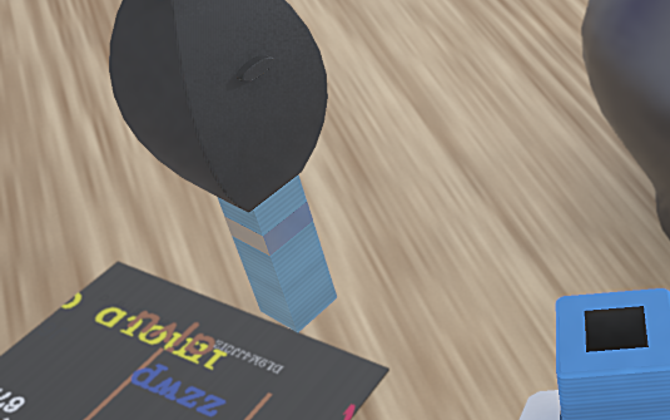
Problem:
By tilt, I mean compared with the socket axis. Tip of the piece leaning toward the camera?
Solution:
No
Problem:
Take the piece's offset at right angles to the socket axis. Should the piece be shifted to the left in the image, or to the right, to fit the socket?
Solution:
It should be shifted to the right.
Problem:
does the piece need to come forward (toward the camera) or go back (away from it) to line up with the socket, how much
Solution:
forward, 7.4 mm
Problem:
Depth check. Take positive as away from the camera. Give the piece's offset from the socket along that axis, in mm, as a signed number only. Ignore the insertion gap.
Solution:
+7.4
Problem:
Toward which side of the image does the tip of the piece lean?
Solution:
Right
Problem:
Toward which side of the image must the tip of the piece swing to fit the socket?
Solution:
Left
